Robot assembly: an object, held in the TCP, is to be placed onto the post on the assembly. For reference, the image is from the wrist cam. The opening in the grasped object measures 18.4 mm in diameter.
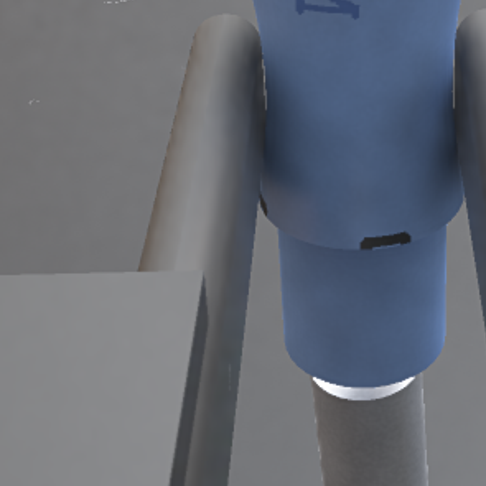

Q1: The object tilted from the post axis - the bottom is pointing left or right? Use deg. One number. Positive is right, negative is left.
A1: -3

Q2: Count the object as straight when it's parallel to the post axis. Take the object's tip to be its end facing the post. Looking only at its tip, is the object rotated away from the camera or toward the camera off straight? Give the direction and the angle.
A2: Toward the camera, 4°

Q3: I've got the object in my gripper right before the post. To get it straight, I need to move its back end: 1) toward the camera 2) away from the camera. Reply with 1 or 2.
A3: 1

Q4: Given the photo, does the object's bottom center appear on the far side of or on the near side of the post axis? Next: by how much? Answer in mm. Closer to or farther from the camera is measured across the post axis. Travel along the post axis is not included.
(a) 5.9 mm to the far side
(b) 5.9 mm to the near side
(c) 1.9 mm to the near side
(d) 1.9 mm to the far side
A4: b

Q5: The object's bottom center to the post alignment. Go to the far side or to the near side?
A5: Far side

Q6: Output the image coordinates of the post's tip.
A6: [365, 359]

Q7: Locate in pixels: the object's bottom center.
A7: [364, 335]

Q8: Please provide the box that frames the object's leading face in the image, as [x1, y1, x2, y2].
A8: [284, 286, 444, 389]

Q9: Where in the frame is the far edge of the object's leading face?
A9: [360, 286]

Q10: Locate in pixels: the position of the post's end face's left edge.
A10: [309, 364]

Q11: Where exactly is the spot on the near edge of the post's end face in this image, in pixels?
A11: [368, 400]

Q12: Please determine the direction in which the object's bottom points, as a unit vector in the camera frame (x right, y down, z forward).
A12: [0.01, 0.89, 0.46]

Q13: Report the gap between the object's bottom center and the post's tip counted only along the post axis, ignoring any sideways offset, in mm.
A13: 10.2 mm

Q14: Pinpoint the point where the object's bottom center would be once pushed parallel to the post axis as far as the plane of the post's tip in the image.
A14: [369, 387]

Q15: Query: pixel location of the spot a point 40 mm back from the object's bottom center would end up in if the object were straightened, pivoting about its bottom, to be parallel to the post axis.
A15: [345, 100]
